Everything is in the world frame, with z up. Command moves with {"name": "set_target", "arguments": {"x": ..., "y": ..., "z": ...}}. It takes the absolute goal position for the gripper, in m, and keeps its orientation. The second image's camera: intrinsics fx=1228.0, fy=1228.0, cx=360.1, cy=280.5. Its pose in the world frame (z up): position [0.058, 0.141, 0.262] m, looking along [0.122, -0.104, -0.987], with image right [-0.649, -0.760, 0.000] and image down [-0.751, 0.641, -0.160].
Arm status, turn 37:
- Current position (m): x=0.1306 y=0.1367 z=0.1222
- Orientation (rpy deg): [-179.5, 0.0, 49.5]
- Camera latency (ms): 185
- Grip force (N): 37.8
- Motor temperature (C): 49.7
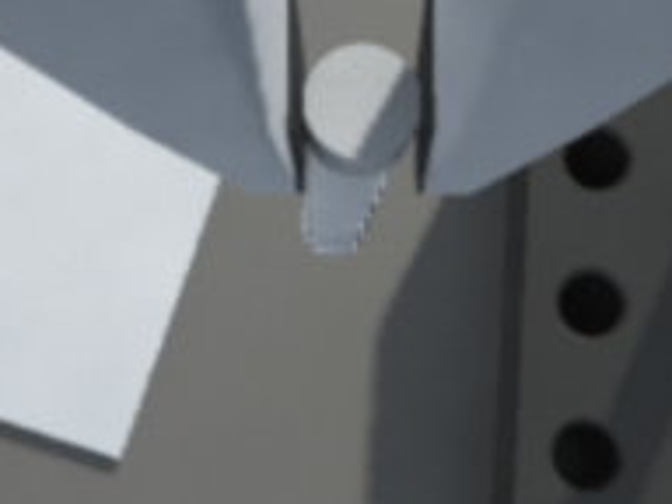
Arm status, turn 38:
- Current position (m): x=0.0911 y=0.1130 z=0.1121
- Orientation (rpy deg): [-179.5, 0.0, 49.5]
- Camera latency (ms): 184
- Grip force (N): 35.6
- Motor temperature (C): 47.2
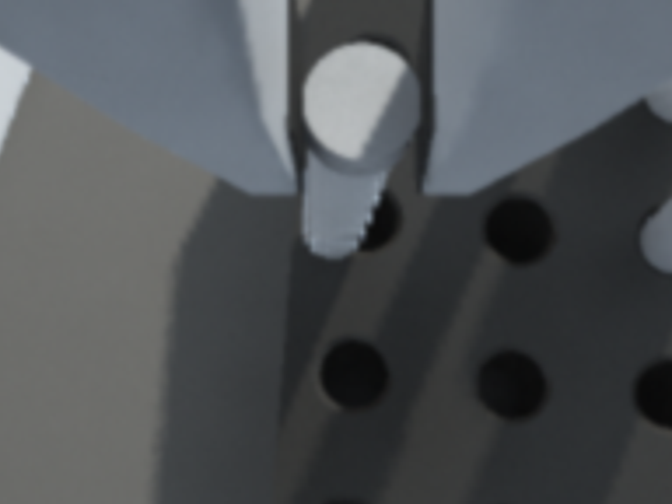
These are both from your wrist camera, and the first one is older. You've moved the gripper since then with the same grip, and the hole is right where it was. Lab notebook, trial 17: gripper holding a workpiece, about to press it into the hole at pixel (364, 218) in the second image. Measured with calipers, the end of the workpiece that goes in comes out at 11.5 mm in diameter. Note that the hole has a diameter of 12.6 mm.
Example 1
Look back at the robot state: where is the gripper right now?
x=0.0911 y=0.1130 z=0.1121
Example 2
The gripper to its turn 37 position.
{"name": "set_target", "arguments": {"x": 0.1306, "y": 0.1367, "z": 0.1222}}
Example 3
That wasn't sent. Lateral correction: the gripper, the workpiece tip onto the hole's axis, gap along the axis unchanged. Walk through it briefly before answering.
Now at x=0.0911 y=0.1130 z=0.1121
Move by x=-0.0021 y=-0.0056 z=0.0000
x: 0.0911 - 0.0021 = 0.0890
y: 0.1130 - 0.0056 = 0.1074
z: 0.1121 + 0.0000 = 0.1121
Answer: {"name": "set_target", "arguments": {"x": 0.0890, "y": 0.1074, "z": 0.1121}}
